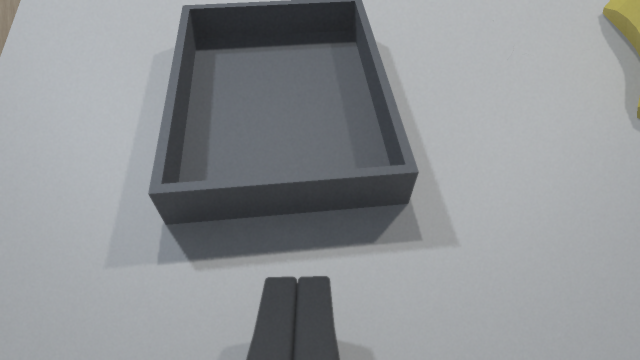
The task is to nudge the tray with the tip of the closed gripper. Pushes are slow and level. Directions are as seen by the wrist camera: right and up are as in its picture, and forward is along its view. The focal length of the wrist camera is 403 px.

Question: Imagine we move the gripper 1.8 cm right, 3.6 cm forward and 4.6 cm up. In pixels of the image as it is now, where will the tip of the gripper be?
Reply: [347, 166]

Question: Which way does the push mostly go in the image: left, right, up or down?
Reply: up

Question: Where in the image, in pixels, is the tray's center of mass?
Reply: [280, 97]

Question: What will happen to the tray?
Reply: It slides, and turns counterclockwise by about 10° (seen from above).
